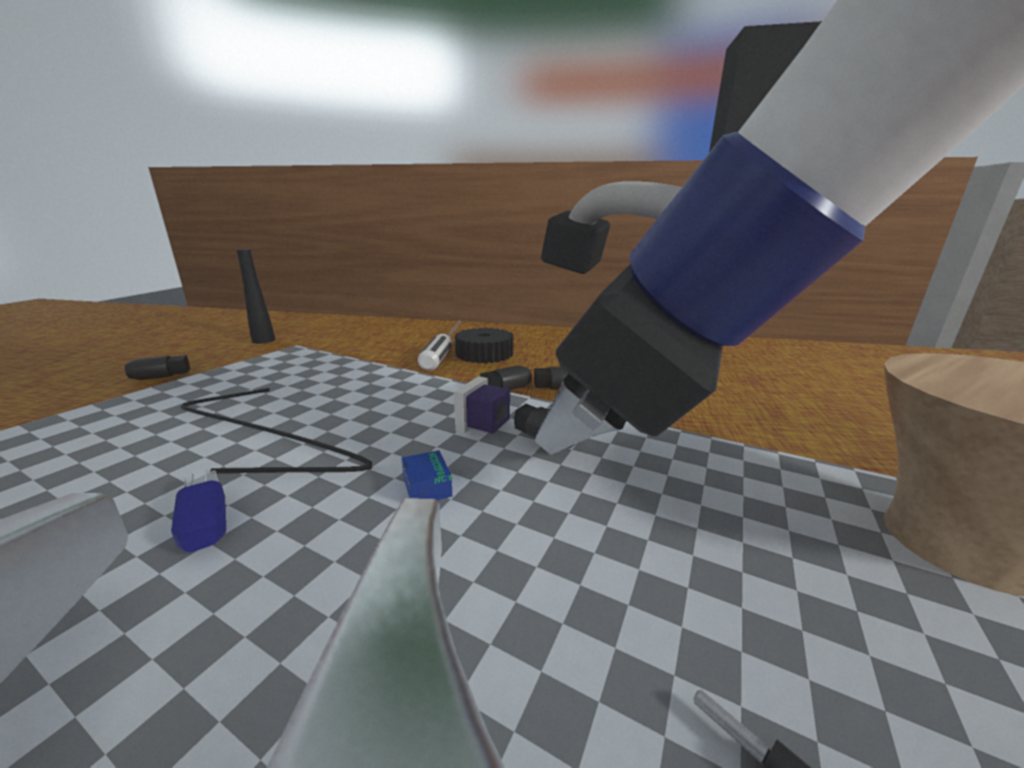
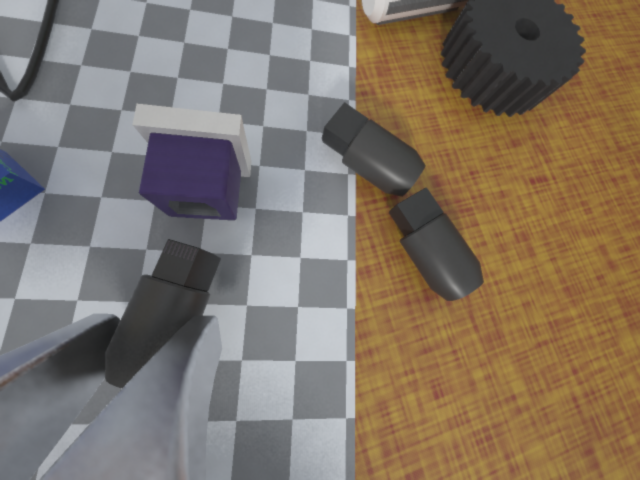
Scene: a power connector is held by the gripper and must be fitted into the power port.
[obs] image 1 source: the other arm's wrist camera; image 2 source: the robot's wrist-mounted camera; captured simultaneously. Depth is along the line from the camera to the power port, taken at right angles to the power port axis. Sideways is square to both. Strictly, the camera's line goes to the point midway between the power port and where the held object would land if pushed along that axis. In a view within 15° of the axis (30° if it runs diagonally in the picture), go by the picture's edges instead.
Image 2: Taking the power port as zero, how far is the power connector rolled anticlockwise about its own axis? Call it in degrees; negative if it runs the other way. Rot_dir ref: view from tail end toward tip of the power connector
8

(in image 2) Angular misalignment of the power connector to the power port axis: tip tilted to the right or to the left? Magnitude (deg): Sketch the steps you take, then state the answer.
Tip at (193,248)
30 mm back along its center line: (149,351)
If it were straight, that would be at (179,355)
The difference has a component of 30.9 px to the left
At about 4.2 px/mm, that's 30.9 / 4.2 = 7.4 mm
Its tail end leans asin(7.4 / 30) = 14° that way, so its tip points to the right
Answer: 14° right

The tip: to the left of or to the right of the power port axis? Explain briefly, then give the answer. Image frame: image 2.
Tip at (193,248), power port at (193,208)
Gap along the axis ≈ 12.2 mm
Pushed straight in, it lands at (198,209)
Its miss has a component of 4.7 px to the right
Scale that way ≈ 3.58 px/mm
Offset = 4.7 / 3.58 = 1.3 mm
Answer: right
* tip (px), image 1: (521,414)
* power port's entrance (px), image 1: (501,411)
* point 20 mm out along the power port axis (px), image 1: (531,418)
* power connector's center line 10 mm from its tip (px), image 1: (533,420)
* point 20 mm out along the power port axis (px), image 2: (184,273)
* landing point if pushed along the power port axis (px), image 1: (503,410)
